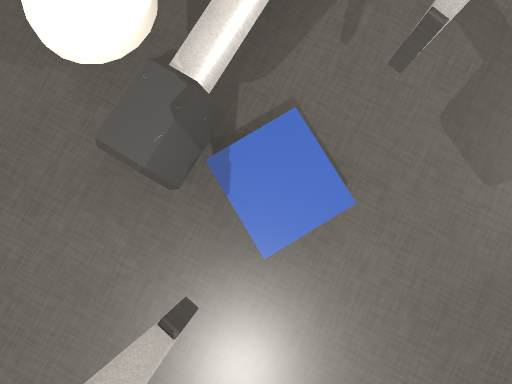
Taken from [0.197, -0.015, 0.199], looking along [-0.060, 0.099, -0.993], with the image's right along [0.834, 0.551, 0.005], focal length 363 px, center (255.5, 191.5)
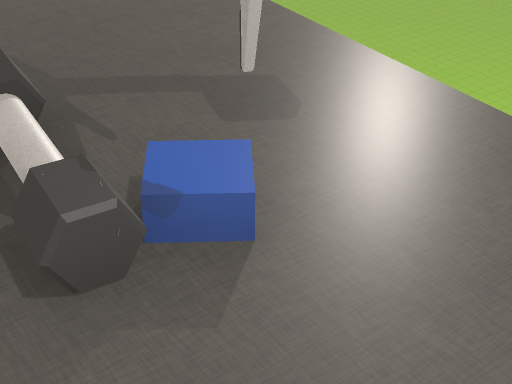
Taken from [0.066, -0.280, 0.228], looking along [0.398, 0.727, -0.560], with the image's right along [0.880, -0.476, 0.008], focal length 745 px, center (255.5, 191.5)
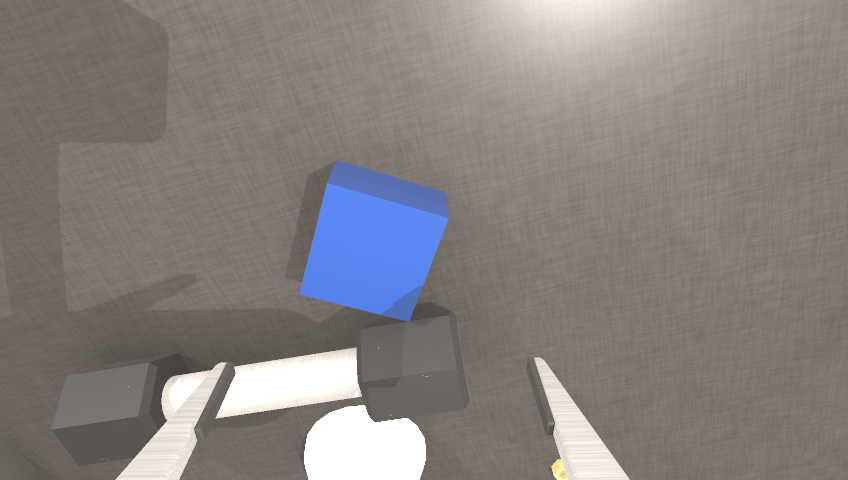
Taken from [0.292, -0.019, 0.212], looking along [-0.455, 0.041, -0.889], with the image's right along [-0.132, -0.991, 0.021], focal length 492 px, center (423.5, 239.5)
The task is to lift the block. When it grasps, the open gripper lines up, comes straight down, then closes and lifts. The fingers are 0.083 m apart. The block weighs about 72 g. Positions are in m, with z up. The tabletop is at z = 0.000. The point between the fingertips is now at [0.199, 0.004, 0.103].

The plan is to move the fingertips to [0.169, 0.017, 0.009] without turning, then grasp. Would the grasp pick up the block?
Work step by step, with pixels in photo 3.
Open fingertips: [289, 283] and [461, 281]
Their height above the table: 0.009 m
Way in: clear.
The fingers overlap it by 0.020 m from their tips.
They meet a corner or a slope.
That's too steep for friction to hold.
Answer: No.
